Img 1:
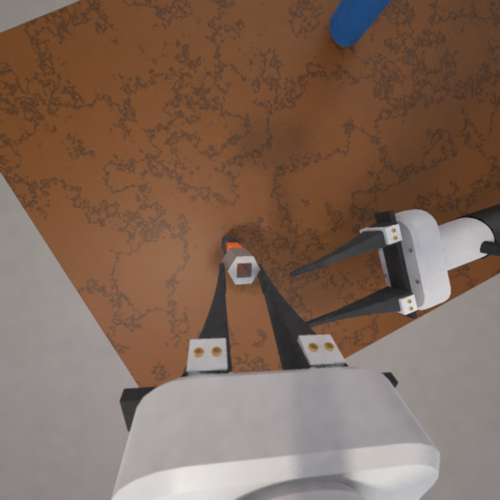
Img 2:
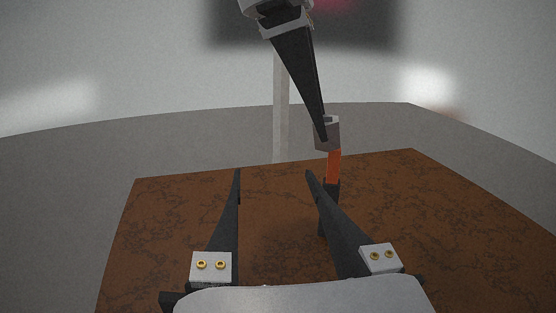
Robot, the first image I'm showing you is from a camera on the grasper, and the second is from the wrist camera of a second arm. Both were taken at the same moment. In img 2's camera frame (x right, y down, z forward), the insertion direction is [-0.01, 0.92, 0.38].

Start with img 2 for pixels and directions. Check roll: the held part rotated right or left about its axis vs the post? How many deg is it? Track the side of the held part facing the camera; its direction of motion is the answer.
0°
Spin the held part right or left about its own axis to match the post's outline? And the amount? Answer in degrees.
0°
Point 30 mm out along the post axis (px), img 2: (337, 119)
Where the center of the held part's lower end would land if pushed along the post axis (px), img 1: (236, 259)
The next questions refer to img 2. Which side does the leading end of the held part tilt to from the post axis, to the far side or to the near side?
Far side
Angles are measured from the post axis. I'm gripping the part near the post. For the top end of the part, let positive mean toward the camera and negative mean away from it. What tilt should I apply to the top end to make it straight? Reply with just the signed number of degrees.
-9
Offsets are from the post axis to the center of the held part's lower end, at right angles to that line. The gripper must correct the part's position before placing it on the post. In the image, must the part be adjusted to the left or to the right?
To the right
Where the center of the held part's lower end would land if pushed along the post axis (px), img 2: (327, 148)
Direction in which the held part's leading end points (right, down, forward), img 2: [0.16, 0.86, 0.49]
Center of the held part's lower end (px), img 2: (327, 145)
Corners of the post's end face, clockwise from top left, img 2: (328, 145), (341, 146), (341, 151), (328, 150)
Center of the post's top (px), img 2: (334, 148)
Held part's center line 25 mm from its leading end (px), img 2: (325, 122)
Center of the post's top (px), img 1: (235, 252)
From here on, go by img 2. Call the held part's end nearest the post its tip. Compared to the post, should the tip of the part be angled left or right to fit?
Left.
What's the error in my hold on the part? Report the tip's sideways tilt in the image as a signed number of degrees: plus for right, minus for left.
8°
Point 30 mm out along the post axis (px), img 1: (239, 256)
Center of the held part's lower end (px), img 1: (236, 260)
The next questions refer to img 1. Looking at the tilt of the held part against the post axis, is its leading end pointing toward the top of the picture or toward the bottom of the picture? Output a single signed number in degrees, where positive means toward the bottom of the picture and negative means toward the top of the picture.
-9
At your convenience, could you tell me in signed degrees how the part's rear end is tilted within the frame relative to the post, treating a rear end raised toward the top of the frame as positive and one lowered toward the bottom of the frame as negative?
-9°
